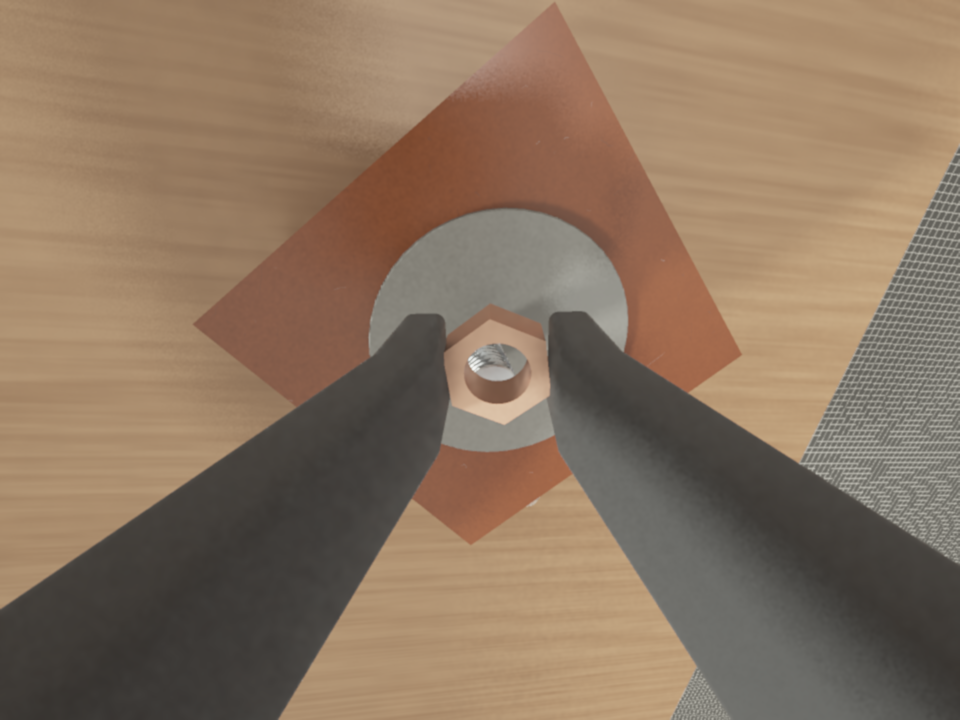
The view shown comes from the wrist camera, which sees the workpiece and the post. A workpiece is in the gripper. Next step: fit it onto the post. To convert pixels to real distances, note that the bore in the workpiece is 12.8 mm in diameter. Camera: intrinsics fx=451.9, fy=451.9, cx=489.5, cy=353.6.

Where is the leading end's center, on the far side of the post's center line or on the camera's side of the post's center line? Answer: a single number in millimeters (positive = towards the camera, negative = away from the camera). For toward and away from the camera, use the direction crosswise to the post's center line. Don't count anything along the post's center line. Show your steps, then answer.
Leading end at (497, 353), post at (492, 387)
Gap along the axis ≈ 4.9 mm
Pushed straight on, it lands at (493, 343)
Its miss has a component of 40.7 px towards the camera
Scale that way ≈ 3.9 px/mm
Offset = 40.7 / 3.9 = 10.4 mm
=> +10.4
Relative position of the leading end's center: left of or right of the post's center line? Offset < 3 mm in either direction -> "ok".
right
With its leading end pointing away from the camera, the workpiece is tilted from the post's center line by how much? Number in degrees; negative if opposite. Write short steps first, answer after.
Leading end at (497, 353)
10 mm back along its center line: (497, 374)
If it were straight, that would be at (506, 375)
The difference has a component of 4.3 px towards the camera
At about 4.56 px/mm, that's 4.3 / 4.56 = 0.9 mm
Its rear end leans asin(0.9 / 10) = 5° that way, so its leading end points away from the camera
=> +5
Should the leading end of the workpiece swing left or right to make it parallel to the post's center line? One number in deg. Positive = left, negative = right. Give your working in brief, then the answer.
Leading end at (497, 353)
10 mm back along its center line: (497, 374)
If it were straight, that would be at (506, 375)
The difference has a component of 8.1 px left
At about 5.27 px/mm, that's 8.1 / 5.27 = 1.5 mm
Its rear end leans asin(1.5 / 10) = 9° that way, so its leading end points right
=> +9
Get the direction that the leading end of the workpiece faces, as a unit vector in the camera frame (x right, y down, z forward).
[0.01, -0.39, 0.92]
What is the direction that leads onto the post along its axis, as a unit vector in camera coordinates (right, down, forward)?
[-0.17, -0.42, 0.89]
